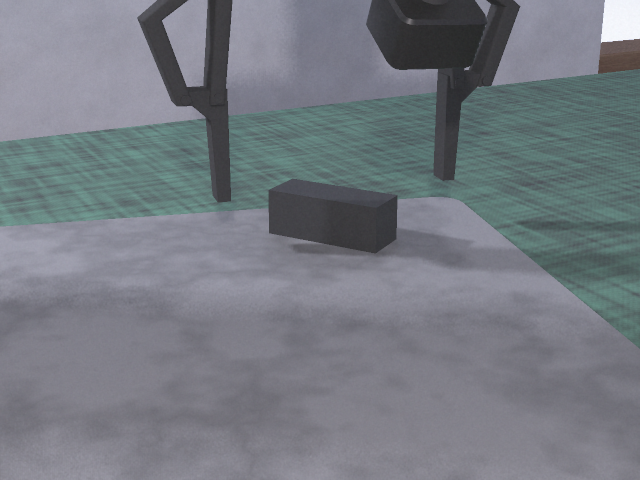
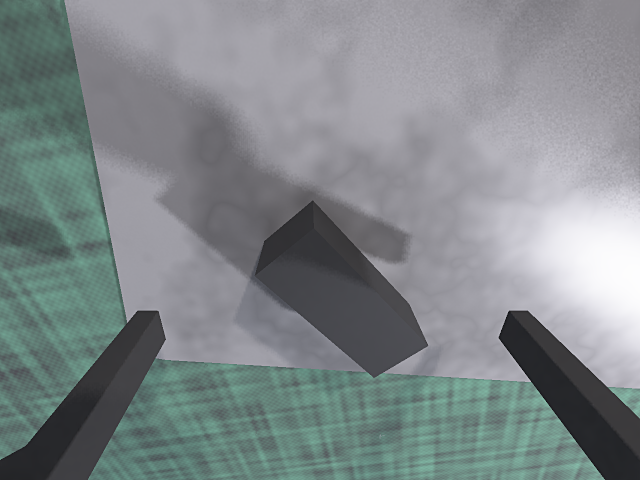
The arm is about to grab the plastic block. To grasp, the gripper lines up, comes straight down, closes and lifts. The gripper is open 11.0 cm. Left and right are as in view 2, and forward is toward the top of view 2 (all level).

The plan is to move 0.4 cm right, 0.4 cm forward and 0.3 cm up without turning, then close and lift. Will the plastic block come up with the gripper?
No
